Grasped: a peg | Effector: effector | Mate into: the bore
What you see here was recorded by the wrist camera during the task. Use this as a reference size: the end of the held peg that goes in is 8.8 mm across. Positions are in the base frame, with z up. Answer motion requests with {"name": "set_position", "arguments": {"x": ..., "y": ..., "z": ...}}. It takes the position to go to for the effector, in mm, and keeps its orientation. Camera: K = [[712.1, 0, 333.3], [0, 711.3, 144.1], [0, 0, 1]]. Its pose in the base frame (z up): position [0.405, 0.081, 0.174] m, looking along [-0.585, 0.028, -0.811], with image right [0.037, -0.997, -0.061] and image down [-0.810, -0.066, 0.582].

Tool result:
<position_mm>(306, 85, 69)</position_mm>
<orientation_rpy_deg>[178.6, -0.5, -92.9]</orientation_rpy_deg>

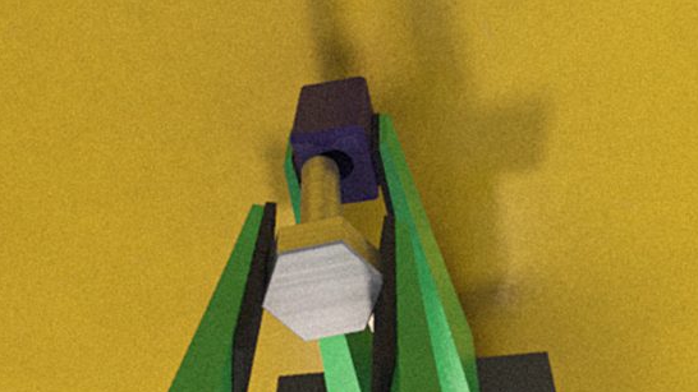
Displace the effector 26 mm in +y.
{"name": "set_position", "arguments": {"x": 306, "y": 111, "z": 69}}
